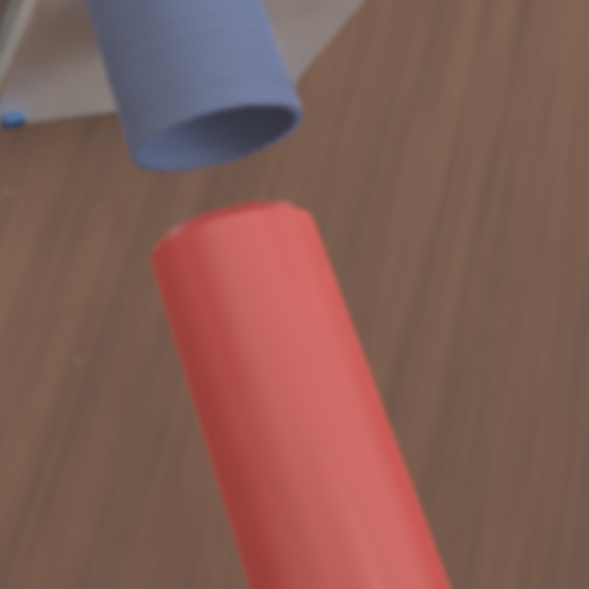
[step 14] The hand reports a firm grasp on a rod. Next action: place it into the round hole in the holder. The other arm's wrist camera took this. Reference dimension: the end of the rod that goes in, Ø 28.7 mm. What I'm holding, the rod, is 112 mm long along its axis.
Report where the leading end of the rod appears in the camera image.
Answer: (226, 229)
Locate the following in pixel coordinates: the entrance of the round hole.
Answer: (216, 138)
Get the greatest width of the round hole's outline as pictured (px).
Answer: 163 px
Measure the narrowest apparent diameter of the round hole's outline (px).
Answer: 50 px
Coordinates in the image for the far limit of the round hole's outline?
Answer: (223, 161)
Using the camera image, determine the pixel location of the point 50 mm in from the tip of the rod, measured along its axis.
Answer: (329, 534)
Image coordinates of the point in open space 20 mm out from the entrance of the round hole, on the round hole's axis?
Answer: (251, 246)
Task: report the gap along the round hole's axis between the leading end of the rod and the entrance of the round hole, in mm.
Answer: 15.9 mm
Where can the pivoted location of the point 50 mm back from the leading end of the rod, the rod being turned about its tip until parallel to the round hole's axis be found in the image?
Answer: (325, 536)
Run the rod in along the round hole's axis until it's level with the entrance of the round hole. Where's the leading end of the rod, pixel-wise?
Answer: (199, 145)
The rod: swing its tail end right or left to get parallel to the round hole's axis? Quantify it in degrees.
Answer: left, 1 deg
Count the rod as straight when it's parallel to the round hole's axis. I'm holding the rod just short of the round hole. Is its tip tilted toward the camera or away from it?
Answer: Away from the camera.
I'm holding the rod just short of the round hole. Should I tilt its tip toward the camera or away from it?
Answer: Toward the camera.
